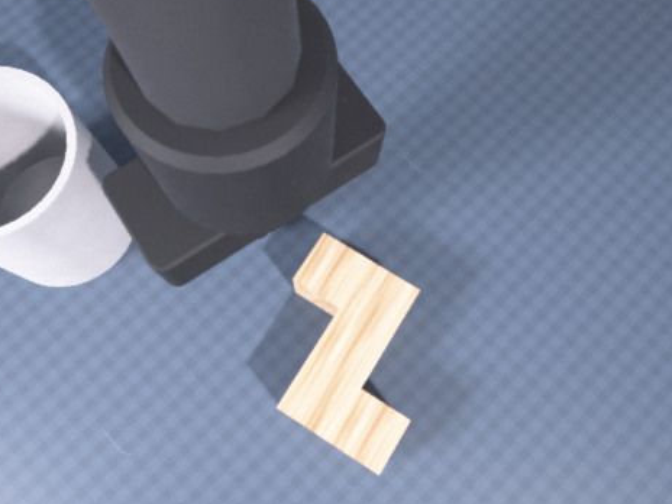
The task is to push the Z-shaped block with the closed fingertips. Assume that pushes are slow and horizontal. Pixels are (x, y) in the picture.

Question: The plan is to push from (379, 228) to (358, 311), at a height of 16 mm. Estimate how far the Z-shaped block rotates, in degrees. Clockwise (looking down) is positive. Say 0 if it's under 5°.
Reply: 0
